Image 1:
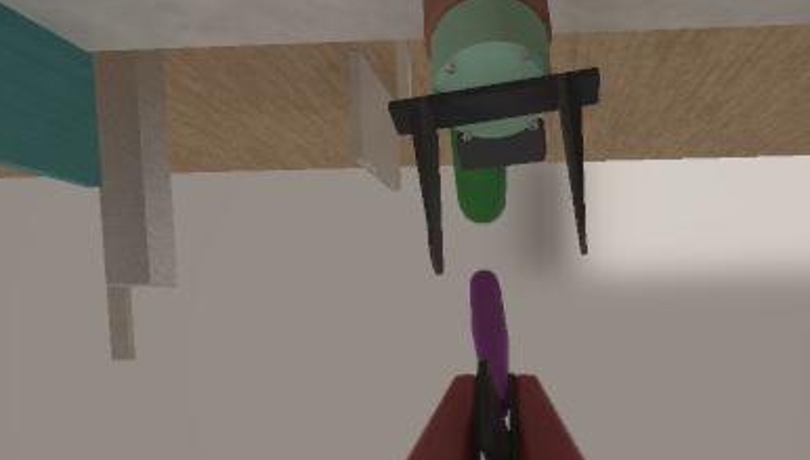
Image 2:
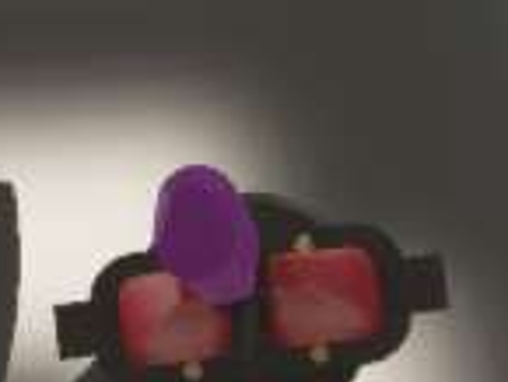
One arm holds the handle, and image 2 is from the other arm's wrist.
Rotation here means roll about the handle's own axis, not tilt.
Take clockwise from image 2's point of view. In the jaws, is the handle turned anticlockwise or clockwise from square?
Clockwise

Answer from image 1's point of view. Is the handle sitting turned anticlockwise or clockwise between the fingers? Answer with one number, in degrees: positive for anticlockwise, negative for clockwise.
15

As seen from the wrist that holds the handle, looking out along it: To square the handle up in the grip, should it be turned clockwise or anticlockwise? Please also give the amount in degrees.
15 degrees clockwise

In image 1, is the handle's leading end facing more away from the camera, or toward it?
Away

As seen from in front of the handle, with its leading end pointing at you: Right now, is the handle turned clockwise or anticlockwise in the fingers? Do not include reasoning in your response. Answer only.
Clockwise
